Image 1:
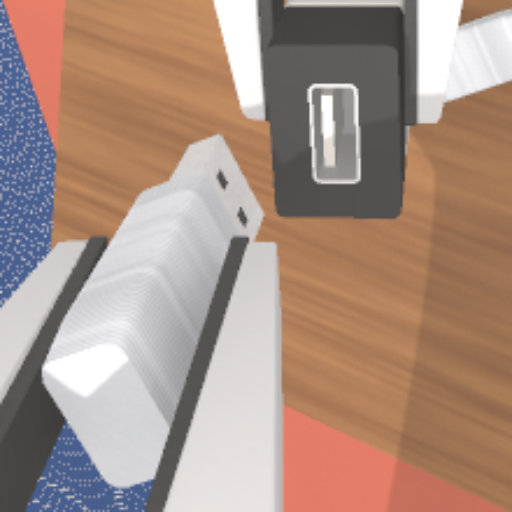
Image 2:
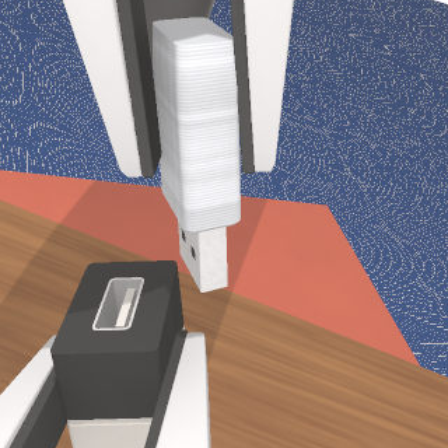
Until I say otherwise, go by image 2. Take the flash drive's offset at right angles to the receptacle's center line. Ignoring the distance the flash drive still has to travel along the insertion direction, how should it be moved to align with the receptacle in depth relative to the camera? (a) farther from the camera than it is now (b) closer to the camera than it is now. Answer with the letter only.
b
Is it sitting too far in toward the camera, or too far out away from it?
Too far out away from it
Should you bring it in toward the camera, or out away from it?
In toward the camera
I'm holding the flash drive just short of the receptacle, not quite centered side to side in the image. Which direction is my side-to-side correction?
Leftward.
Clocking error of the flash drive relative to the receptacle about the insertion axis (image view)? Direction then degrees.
CCW 23 deg
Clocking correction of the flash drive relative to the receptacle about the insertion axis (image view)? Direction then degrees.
CW 23 deg
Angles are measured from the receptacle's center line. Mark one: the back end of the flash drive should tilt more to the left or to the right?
left
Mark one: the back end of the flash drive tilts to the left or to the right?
right
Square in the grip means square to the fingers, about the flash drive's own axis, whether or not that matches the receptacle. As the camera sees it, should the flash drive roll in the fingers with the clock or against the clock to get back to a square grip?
with the clock
